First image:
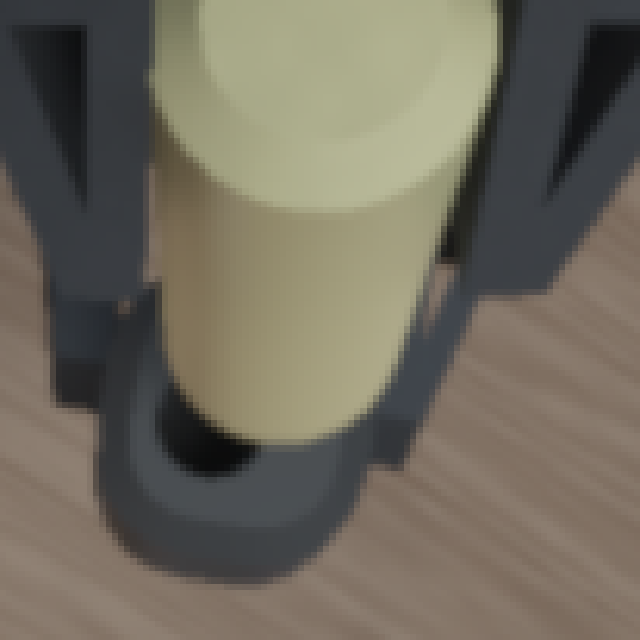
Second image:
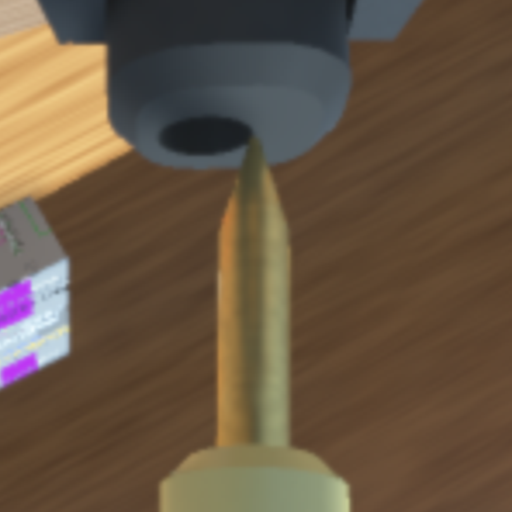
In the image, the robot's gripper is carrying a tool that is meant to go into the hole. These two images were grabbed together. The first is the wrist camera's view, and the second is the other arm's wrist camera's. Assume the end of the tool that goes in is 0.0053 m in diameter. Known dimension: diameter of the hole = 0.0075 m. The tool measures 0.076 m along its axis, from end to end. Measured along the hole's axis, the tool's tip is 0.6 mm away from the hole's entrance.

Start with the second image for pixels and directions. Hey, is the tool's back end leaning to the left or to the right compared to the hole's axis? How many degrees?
3 degrees left

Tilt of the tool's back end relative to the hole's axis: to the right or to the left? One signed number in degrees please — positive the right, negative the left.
-3

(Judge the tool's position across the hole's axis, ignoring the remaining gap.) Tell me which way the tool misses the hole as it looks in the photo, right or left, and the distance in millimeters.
Right, 3.8 millimeters

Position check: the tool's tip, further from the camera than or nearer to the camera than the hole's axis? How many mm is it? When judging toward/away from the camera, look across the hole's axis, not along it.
0.3 mm nearer

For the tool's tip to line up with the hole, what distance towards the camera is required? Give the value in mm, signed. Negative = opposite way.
-0.3

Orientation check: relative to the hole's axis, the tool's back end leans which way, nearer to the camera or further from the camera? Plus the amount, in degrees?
2 degrees nearer
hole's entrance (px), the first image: (211, 421)
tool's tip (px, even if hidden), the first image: (269, 420)
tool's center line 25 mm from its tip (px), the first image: (281, 333)
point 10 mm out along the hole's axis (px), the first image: (219, 397)
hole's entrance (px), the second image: (205, 136)
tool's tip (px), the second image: (254, 139)
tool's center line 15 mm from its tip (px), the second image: (254, 323)
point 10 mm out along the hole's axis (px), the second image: (210, 258)
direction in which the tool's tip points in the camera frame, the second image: [0.04, -0.95, 0.32]
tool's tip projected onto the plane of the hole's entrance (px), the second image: (254, 132)
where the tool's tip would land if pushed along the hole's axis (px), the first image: (268, 421)

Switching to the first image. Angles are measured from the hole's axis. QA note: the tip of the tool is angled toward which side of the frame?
Right

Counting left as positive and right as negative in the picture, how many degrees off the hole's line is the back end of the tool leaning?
3°

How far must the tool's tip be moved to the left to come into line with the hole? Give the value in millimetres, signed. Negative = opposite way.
3.8

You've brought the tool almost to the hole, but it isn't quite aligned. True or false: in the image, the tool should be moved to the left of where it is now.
True
